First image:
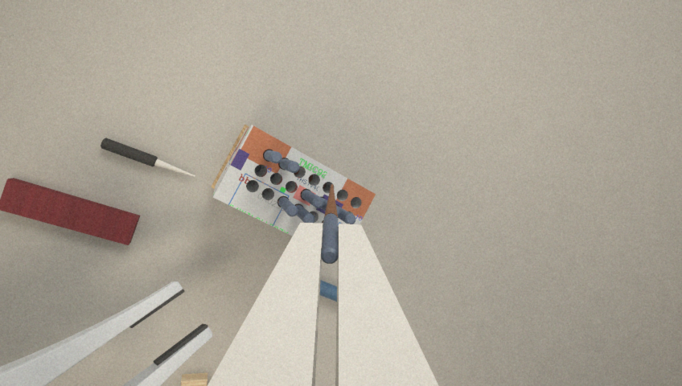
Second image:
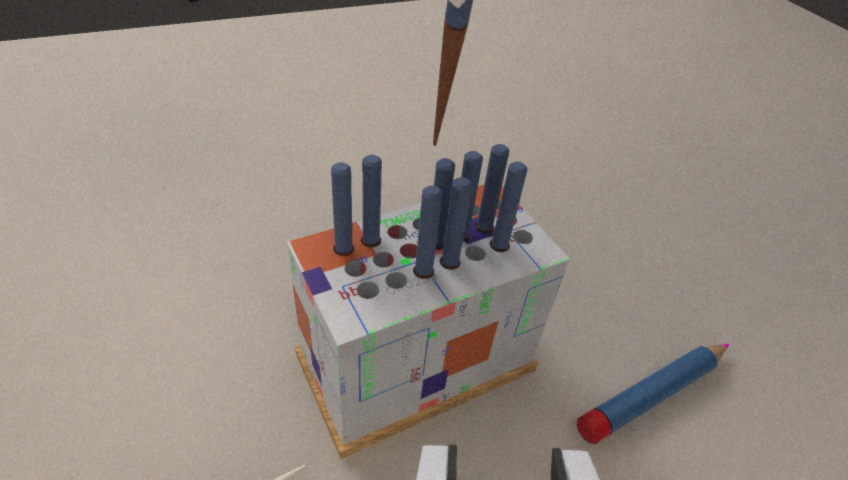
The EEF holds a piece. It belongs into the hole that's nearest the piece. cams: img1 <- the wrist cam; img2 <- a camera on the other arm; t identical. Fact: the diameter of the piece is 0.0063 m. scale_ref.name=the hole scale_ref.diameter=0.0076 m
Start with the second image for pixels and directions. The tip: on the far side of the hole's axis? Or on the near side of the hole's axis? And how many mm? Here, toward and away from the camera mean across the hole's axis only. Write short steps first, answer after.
The second image: tip at (434, 144), hole at (422, 224)
The first image: tip at (332, 185), hole at (314, 179)
Let g be the gap along the axis, d the offset away from the second image's camera, and s the offset to the right in the second image
s ≈ 1.4 mm
In the second image it looks 27.5 mm out along the axis: 0.73 g + 0.68 d = 27.5
In the first image it looks -1.1 mm across the axis (down is positive): -0.8 d + 0.6 s = -1.1
Solving: g = 35.4 mm, d = 2.4 mm
Answer: far side, 2.4 mm
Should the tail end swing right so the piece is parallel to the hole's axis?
no
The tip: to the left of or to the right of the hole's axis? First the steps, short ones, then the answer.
Tip at (434, 144), hole at (422, 224)
Gap along the axis ≈ 35.3 mm
Pushed straight in, it lands at (426, 220)
Its miss has a component of 3.6 px right
Scale that way ≈ 2.62 px/mm
Offset = 3.6 / 2.62 = 1.4 mm
Answer: right
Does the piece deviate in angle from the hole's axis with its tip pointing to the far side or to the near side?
far side
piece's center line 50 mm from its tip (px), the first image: (330, 217)
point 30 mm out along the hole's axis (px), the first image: (325, 184)
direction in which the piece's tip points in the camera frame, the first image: [-0.01, -0.31, 0.95]
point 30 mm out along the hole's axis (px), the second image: (428, 160)
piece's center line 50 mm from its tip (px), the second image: (455, 29)
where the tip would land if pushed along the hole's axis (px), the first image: (318, 179)
